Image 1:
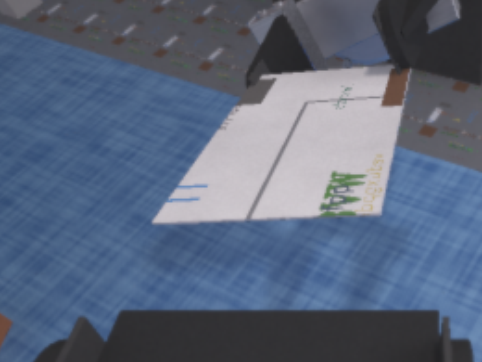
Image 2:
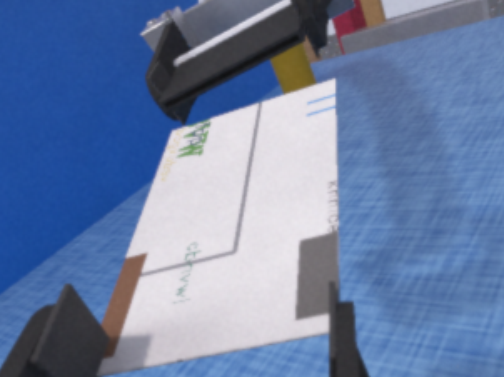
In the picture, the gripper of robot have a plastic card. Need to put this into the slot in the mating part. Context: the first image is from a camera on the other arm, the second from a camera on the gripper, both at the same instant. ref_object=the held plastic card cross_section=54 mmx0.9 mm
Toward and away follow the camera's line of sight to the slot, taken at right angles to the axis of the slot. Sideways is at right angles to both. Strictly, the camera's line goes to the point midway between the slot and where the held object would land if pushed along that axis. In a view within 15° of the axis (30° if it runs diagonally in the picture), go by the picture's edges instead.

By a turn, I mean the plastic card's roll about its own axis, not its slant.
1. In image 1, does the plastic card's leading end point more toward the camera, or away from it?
toward
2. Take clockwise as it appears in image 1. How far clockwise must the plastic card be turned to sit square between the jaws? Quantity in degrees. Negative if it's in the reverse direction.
-18
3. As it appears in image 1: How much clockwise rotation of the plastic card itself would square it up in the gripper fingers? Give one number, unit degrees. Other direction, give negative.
-18
